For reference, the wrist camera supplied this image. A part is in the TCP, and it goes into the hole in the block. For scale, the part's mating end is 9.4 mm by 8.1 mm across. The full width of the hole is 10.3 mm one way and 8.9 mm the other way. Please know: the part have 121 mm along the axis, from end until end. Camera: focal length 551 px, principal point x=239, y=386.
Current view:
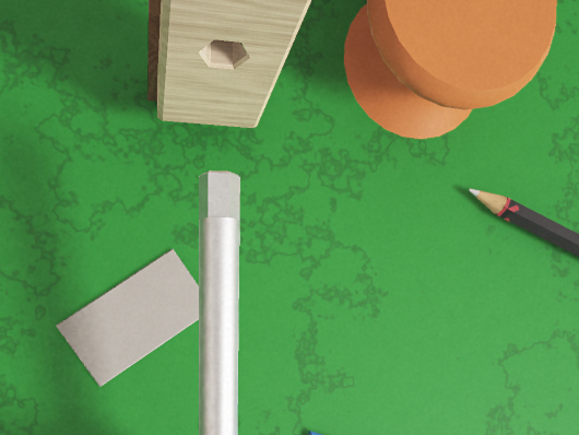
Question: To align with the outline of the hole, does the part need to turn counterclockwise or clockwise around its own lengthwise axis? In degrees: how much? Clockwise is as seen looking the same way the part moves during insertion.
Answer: 10° clockwise

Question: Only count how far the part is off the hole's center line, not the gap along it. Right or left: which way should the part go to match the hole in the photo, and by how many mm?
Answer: Right, 1.1 mm

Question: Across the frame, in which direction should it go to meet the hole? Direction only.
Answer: right

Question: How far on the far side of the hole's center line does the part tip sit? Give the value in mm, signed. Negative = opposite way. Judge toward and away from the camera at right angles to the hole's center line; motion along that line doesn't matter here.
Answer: 1.4

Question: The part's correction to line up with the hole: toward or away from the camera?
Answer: Toward

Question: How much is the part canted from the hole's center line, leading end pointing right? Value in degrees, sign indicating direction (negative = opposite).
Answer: 0

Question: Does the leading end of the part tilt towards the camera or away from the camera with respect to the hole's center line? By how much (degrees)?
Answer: 9° towards

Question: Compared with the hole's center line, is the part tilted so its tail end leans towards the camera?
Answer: no
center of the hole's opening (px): x=224, y=55
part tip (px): x=219, y=174
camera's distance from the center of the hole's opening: 14.4 cm
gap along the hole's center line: 26.1 mm
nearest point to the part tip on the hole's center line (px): x=224, y=172
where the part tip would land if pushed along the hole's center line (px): x=219, y=58
